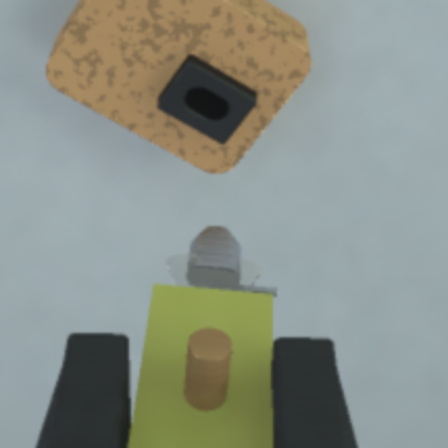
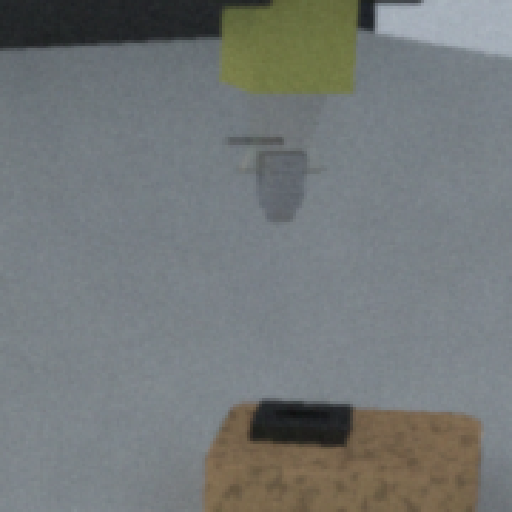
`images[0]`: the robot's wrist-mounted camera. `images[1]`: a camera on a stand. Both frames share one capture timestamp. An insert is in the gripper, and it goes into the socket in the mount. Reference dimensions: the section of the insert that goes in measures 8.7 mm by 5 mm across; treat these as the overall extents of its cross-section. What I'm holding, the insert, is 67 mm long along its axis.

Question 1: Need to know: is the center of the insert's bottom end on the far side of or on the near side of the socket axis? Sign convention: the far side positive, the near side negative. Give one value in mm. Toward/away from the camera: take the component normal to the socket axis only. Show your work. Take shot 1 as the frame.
Shot 1: tip at (216, 231), socket at (206, 105)
Shot 2: tip at (279, 221), socket at (302, 412)
Let g be the gap along the axis, d the offset away from shot 1's camera, and s the offset to the right in shot 1
s ≈ 2.7 mm
In shot 1 it looks 21.5 mm out along the axis: 0.5 g + 0.86 d - 0.01 s = 21.5
In shot 2 it looks 31.9 mm out along the axis: 0.95 g + 0.28 d - 0.13 s = 31.9
Solving: g = 32.1 mm, d = 6.4 mm
So: +6.4
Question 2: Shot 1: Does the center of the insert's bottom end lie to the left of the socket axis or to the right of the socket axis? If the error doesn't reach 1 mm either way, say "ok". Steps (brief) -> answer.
Tip at (216, 231), socket at (206, 105)
Gap along the axis ≈ 32.0 mm
Pushed straight in, it lands at (219, 132)
Its miss has a component of 13.7 px right
Scale that way ≈ 5.03 px/mm
Offset = 13.7 / 5.03 = 2.7 mm
So: Right
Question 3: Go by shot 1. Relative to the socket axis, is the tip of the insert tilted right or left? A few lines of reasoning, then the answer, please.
Tip at (216, 231)
30 mm back along its center line: (206, 365)
If it were straight, that would be at (213, 360)
The difference has a component of 6.8 px left
At about 6.9 px/mm, that's 6.8 / 6.9 = 1.0 mm
Its rear end leans asin(1.0 / 30) = 2° that way, so its tip points right
So: Right
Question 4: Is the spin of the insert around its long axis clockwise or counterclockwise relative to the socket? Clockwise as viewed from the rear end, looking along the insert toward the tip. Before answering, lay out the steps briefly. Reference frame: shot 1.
Across its tip, its midline runs from (204, 230) to (229, 233)
Matched to the socket, that would run from (206, 226) to (227, 237)
So it's rolled about 29° counterclockwise
So: Counterclockwise
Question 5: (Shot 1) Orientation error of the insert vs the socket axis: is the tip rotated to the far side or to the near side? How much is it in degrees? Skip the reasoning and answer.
2° to the near side
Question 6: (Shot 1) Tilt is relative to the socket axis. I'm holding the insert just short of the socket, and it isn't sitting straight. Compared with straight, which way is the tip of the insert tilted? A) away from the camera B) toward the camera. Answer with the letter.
B
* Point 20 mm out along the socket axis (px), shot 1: (204, 161)
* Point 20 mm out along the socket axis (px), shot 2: (306, 298)
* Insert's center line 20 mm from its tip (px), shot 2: (285, 103)
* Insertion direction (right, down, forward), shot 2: [-0.05, 0.98, 0.19]
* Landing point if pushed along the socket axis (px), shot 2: (272, 403)
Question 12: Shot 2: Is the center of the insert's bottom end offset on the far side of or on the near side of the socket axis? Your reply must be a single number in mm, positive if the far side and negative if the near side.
+4.6
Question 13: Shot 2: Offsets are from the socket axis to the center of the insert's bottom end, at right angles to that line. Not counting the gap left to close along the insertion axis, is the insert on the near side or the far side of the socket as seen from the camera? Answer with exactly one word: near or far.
far
